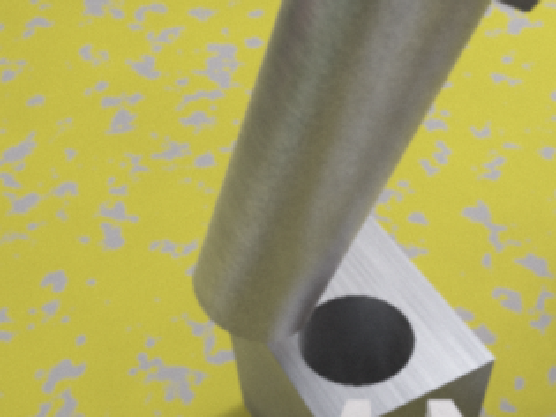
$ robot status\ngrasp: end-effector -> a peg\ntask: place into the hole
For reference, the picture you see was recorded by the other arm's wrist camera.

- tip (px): (254, 289)
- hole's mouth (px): (356, 338)
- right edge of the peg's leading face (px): (312, 299)
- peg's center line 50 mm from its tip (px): (337, 103)
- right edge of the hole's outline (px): (414, 335)
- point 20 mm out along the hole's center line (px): (358, 276)
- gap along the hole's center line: 14 mm
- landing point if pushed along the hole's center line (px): (260, 332)
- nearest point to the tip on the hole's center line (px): (357, 296)
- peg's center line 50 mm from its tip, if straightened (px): (223, 70)
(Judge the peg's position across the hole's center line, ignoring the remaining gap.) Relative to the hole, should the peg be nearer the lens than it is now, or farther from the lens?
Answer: Nearer
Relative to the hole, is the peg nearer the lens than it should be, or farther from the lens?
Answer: Farther
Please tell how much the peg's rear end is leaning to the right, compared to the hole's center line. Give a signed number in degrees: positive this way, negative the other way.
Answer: 20
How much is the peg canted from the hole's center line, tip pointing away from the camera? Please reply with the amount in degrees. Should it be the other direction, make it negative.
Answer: 6
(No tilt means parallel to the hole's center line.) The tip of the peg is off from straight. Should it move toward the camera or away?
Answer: toward
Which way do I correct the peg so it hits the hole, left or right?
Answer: right
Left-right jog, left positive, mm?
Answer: -22 mm
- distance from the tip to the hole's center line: 22 mm
